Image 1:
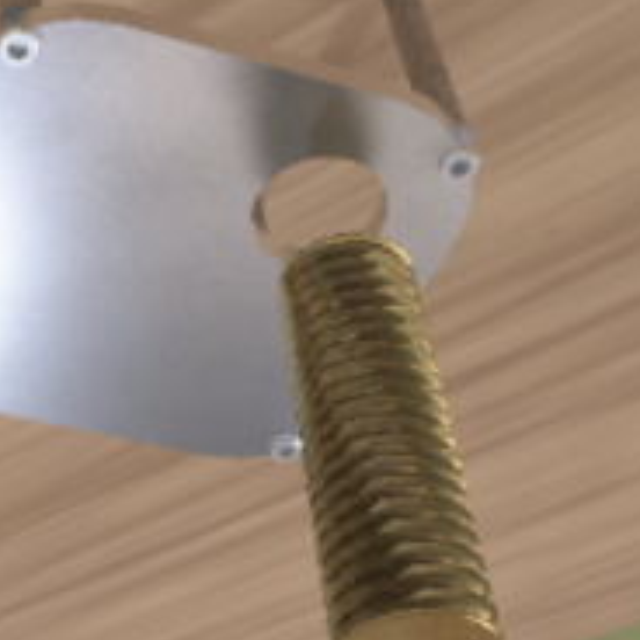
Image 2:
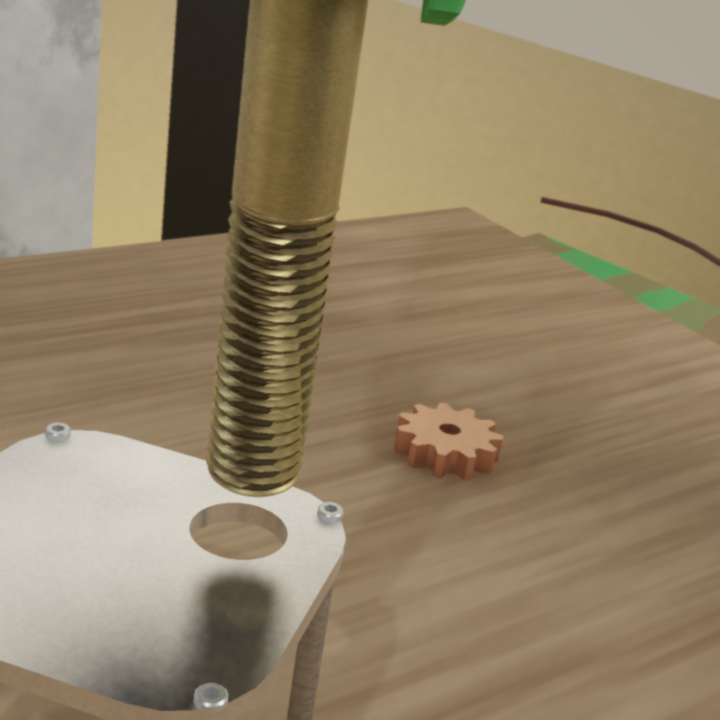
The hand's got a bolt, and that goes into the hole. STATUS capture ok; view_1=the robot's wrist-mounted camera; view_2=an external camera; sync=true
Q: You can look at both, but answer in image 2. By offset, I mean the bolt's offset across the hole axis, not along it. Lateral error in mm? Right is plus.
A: 1.4 mm
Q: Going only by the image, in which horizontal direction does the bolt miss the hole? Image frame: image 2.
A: Rightward
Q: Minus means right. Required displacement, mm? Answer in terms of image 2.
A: 1.4 mm
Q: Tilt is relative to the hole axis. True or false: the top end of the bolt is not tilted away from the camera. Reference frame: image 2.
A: True
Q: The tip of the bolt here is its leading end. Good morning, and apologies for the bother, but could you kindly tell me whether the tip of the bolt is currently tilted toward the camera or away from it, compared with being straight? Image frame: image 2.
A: Away
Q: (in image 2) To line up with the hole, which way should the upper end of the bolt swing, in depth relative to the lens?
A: Away from the lens
